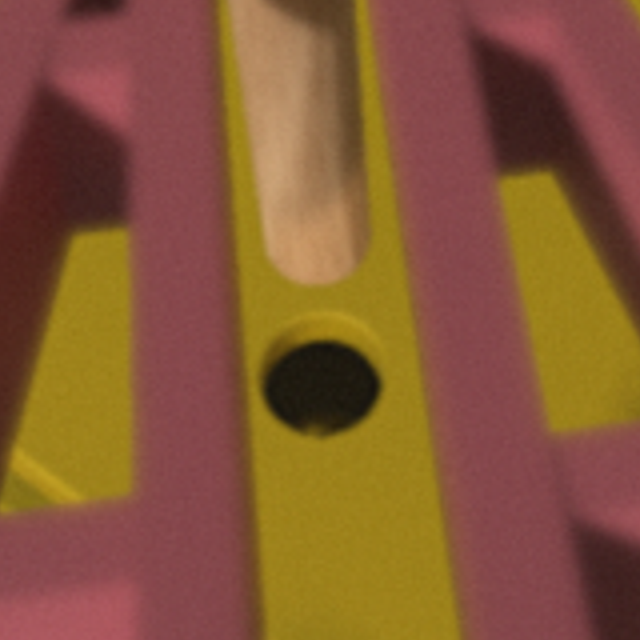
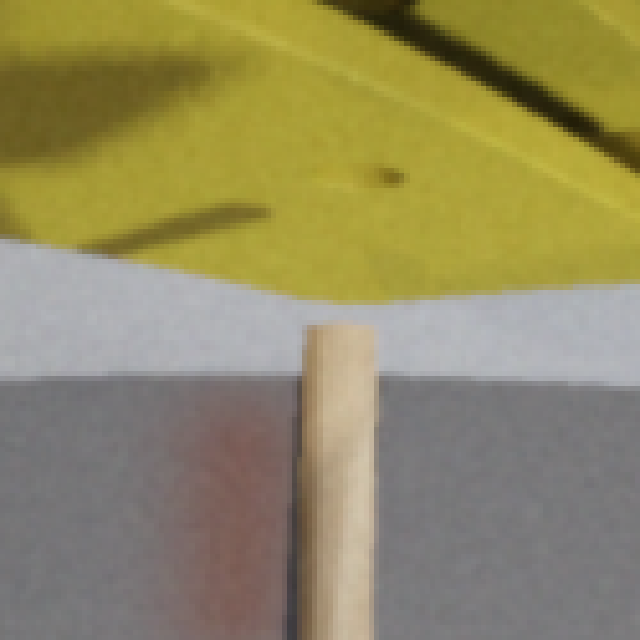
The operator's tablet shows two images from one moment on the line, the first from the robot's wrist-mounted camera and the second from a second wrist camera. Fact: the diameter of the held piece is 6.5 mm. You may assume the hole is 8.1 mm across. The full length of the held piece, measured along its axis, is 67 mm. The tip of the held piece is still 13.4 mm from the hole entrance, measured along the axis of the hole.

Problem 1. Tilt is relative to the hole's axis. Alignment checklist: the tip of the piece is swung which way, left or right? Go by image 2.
left

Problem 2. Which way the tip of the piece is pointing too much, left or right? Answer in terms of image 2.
It points too much to the left.

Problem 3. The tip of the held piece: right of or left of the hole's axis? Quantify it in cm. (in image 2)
0.04 cm left

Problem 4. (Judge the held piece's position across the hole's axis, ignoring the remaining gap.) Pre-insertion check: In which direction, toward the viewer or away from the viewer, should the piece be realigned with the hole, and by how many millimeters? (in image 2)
Toward the viewer, 3.8 mm

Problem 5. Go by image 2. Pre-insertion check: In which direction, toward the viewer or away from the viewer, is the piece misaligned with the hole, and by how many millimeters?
Away from the viewer, 3.8 mm
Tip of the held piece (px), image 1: [318, 235]
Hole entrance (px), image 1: [322, 373]
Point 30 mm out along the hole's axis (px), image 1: [320, 175]
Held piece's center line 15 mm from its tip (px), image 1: [306, 123]
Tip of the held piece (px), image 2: [340, 328]
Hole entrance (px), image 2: [357, 177]
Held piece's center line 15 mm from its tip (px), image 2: [336, 493]
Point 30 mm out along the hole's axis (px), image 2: [334, 509]
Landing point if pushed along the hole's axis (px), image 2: [351, 188]
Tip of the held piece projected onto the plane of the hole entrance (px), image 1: [319, 318]
